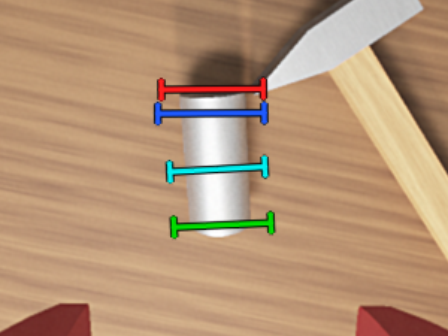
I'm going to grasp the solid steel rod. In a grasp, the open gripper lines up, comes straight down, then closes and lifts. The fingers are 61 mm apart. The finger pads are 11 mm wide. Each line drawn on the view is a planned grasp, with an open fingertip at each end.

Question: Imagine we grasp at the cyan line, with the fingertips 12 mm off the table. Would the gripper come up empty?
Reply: No.
